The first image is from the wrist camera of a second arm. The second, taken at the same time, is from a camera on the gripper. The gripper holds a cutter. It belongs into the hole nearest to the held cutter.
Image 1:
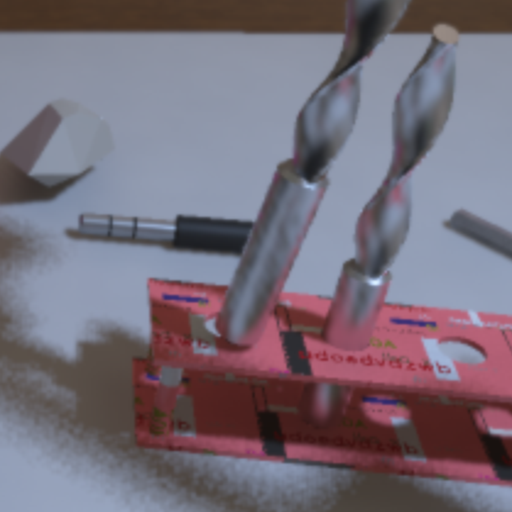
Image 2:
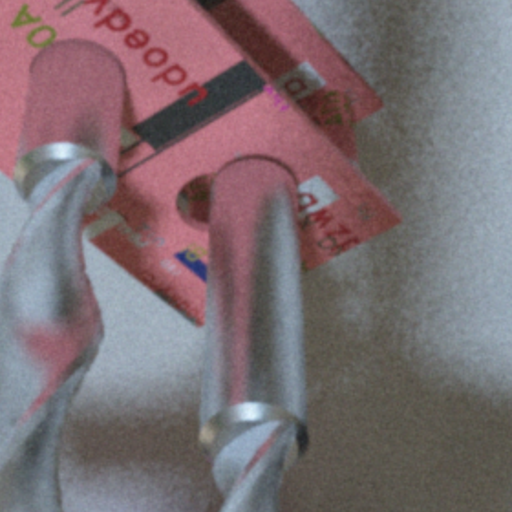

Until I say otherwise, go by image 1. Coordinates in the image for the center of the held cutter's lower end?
[236, 334]
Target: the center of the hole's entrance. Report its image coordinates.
[228, 325]
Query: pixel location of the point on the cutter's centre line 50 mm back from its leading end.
[316, 144]
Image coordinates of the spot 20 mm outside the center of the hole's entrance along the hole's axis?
[247, 252]
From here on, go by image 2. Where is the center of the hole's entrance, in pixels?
[218, 203]
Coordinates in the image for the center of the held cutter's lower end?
[254, 189]
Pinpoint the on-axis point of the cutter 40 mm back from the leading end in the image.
[254, 419]
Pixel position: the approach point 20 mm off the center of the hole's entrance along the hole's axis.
[219, 318]
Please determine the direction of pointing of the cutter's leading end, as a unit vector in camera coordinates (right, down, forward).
[-0.02, -0.57, 0.82]
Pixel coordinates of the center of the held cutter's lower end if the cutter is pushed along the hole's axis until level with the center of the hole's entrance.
[253, 179]
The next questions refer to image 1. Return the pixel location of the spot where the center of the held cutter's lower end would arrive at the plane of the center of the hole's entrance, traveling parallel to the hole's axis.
[234, 340]
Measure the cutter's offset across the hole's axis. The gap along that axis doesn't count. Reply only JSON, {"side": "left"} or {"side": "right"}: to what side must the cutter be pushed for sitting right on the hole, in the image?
{"side": "left"}
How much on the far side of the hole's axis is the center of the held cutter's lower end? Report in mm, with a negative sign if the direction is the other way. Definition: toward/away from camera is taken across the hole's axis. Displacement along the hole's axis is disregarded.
-6.1
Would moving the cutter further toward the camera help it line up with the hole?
No
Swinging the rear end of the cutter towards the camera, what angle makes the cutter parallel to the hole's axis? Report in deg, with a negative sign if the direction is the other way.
-1
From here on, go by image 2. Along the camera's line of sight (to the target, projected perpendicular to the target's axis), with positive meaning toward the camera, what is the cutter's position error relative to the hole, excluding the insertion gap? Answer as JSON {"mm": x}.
{"mm": 4.4}
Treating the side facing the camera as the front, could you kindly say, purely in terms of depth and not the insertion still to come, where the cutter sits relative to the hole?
In front of it
